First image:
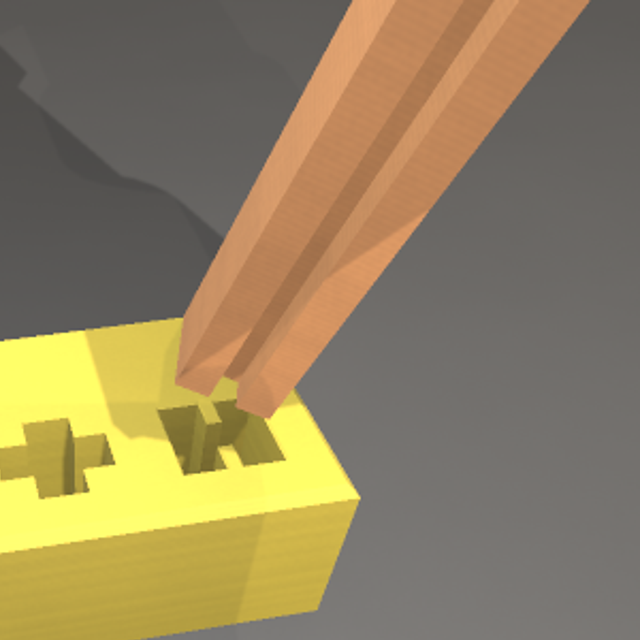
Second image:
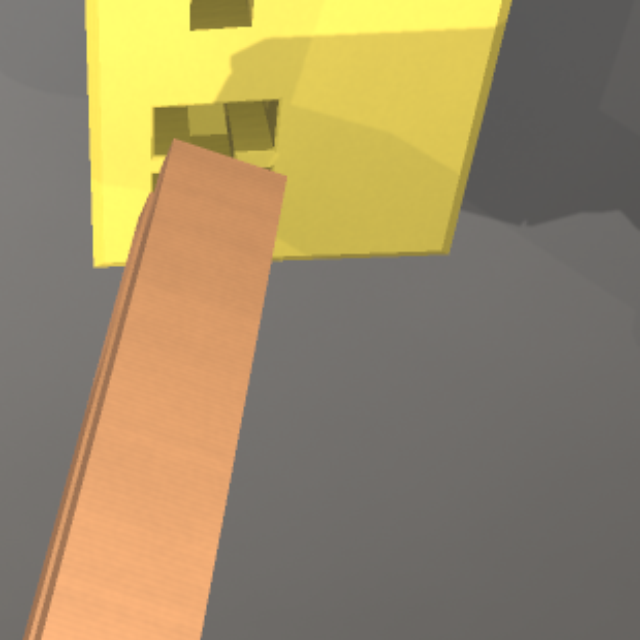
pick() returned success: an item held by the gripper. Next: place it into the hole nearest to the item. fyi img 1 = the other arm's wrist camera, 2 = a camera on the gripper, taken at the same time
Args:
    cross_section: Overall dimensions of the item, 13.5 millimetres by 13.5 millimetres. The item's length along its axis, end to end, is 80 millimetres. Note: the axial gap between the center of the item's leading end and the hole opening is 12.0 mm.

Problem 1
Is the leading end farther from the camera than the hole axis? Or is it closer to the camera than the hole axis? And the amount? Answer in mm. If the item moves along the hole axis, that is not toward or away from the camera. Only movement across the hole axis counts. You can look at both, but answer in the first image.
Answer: 1.6 mm closer
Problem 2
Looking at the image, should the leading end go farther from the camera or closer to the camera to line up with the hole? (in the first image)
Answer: farther
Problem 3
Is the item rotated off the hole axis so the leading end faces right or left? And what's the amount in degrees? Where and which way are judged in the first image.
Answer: 20.3 deg left
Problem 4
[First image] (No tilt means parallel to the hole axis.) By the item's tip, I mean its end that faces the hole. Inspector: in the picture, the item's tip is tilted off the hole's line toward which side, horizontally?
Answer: Left
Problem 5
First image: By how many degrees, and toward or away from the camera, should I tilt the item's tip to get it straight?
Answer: 4.2 degrees, toward the camera.
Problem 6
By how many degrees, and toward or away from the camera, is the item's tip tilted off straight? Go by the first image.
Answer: 4.2 degrees, away from the camera.
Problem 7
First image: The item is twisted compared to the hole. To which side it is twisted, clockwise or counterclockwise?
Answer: Clockwise
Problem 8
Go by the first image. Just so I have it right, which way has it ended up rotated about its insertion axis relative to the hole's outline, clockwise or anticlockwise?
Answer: Clockwise
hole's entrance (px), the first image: (220, 432)
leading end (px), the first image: (225, 367)
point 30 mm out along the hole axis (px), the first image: (255, 222)
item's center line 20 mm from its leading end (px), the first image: (310, 233)
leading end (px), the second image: (209, 198)
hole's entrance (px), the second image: (212, 163)
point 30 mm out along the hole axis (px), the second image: (228, 289)
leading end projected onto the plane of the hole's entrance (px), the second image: (204, 153)
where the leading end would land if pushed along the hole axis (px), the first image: (213, 438)
